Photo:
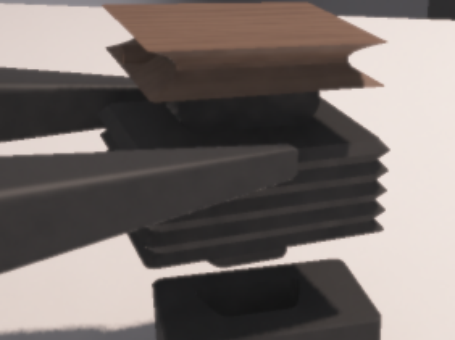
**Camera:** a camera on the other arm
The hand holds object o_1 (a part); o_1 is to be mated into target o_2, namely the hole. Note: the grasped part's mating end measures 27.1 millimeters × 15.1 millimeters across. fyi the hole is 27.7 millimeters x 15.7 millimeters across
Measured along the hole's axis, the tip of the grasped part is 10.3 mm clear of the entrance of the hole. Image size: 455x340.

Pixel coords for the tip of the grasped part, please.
(243, 251)
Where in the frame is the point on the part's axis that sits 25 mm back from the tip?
(242, 159)
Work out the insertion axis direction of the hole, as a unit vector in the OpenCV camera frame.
[-0.07, 0.90, 0.42]
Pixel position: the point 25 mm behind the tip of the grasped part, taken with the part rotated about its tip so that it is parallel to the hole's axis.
(241, 158)
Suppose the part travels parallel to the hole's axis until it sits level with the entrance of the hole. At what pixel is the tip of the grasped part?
(244, 286)
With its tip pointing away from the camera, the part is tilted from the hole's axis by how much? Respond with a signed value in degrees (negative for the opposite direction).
1
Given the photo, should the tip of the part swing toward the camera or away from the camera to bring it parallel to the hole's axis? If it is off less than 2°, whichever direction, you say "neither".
neither
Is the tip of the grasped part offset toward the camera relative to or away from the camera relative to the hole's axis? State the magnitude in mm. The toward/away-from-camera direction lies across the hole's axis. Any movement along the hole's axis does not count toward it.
6 mm away
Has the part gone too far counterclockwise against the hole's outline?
Yes
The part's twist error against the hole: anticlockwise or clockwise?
The twist error is anticlockwise.
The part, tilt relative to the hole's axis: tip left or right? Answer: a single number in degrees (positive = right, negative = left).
-1
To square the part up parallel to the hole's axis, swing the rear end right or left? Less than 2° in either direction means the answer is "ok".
ok
